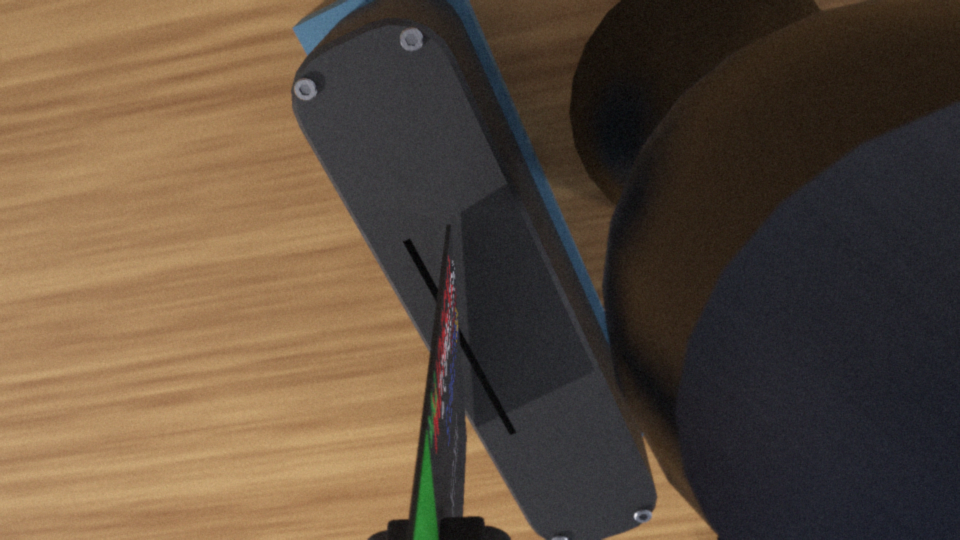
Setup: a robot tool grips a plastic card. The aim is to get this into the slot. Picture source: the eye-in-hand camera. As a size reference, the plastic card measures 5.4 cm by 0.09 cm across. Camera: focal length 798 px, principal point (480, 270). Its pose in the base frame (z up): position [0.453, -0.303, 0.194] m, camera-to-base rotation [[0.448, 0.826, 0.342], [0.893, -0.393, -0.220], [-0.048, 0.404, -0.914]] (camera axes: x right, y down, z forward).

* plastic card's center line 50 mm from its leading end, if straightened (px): (444, 507)

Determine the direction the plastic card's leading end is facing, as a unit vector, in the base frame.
[-0.07, 0.00, -1.00]

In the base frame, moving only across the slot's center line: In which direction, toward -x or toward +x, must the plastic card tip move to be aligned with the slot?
+x
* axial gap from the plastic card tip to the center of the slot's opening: 2 mm
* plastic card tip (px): (457, 338)
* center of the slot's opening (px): (463, 343)
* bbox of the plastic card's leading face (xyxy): [447, 230, 466, 432]

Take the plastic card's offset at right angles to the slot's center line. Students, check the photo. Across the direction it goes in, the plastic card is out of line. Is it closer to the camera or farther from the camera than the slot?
Closer

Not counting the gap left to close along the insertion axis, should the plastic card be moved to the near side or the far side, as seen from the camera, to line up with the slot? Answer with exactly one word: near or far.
far
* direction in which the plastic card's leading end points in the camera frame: [0.02, -0.47, 0.88]

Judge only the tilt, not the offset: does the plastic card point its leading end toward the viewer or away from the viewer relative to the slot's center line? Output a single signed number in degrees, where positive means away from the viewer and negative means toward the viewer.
0

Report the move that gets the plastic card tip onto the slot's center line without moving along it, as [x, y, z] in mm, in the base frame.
[2.6, 0.0, -0.2]

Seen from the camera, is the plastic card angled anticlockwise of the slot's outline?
No

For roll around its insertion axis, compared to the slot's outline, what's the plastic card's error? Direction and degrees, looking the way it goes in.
Clockwise 22°
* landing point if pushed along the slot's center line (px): (457, 334)
